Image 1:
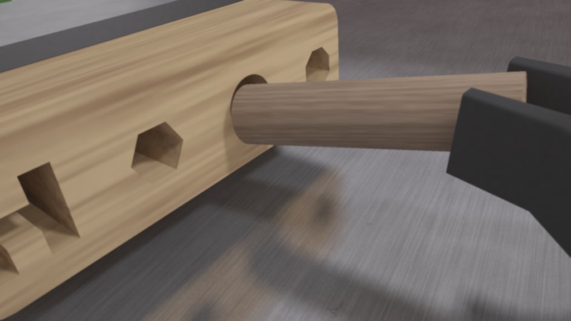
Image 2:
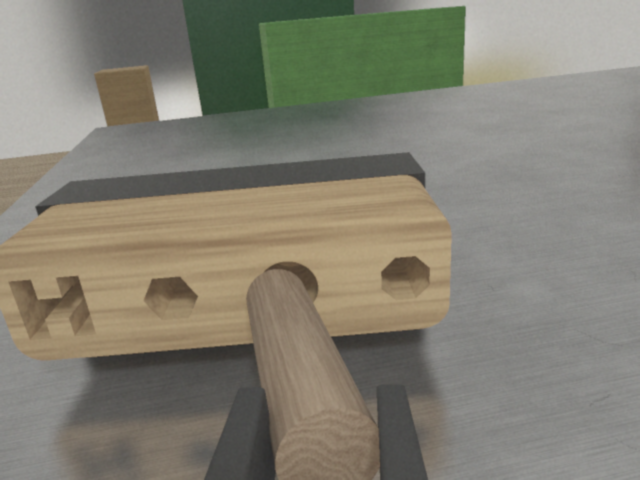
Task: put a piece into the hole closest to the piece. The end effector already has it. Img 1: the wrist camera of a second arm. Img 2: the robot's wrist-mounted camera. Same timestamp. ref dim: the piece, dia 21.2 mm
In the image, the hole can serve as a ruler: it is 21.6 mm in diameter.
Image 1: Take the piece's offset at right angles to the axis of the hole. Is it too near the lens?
Yes

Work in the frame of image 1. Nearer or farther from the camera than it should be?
nearer

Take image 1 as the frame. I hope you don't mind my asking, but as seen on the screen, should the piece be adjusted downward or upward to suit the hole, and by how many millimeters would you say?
Upward, 3.8 mm

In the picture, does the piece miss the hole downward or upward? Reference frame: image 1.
It misses downward in the picture.

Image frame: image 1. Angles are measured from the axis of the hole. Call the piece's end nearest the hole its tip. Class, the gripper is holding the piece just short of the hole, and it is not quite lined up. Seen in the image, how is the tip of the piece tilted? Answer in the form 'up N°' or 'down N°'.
down 13°

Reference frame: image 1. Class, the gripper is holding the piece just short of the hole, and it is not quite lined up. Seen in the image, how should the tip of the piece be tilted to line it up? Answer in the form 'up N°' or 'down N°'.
up 13°

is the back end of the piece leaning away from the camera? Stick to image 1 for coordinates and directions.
yes

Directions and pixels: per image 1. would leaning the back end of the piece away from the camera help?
no
